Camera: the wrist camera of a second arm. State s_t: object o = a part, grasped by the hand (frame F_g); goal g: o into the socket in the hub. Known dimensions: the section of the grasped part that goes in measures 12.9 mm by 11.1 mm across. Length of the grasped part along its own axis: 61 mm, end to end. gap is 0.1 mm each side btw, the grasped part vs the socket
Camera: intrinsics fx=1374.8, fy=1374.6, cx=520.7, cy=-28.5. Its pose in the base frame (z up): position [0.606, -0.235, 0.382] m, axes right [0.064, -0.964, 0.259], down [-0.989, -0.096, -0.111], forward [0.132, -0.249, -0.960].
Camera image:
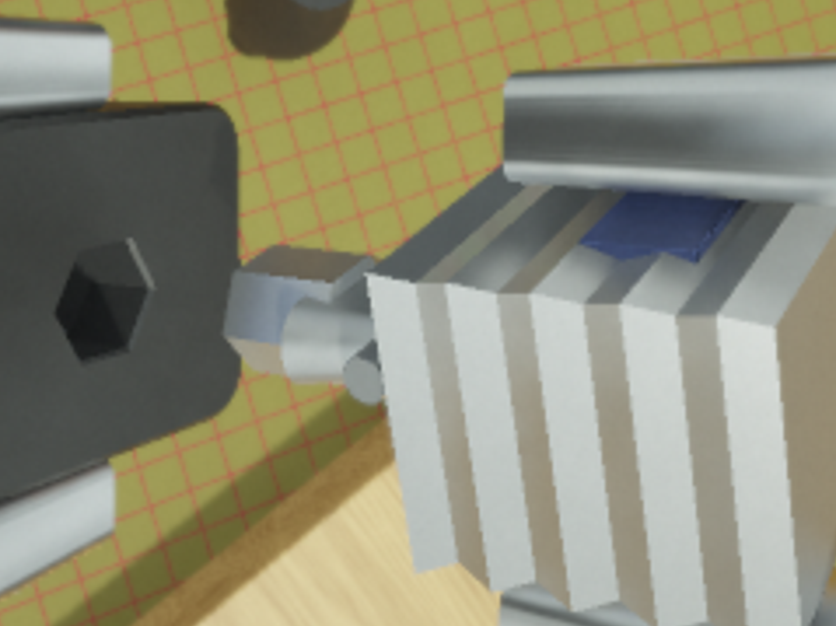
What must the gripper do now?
Swing the part's tail end 2 degrees closer to the camera, pivoting on its tip. Twist it 16 degrees clockwise, as seen from its tail end. Shift the part 1.1 mm down in the image and 5.5 mm closer to the camera. Then guide it straight in.

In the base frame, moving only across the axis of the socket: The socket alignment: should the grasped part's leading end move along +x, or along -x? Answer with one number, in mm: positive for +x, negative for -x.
-0.4

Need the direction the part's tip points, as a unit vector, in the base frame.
[0.00, 0.73, -0.68]

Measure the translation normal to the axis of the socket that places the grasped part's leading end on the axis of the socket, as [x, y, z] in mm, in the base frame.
[-0.4, 4.0, 4.0]
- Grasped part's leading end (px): (260, 305)
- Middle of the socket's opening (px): (106, 299)
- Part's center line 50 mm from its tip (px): (717, 370)
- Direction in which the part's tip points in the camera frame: [-0.88, 0.00, 0.47]
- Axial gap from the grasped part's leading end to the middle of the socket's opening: 16.2 mm
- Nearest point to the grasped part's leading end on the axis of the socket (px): (222, 313)
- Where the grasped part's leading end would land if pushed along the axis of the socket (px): (145, 293)
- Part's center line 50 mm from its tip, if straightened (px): (711, 356)
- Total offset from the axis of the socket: 5.6 mm
